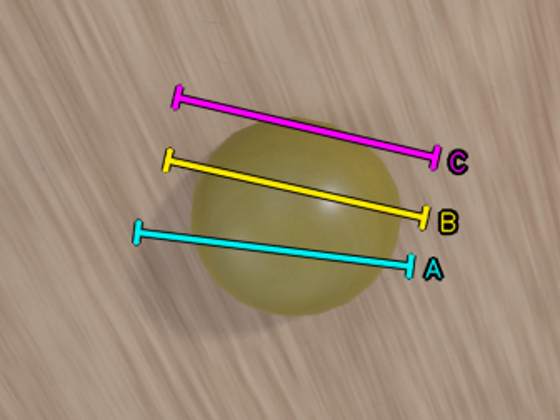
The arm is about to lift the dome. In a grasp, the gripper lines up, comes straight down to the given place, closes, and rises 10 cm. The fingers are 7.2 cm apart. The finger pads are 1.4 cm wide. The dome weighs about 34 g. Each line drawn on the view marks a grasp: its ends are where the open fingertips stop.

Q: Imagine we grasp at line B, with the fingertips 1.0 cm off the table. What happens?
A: It's held firmly, and lifts cleanly.
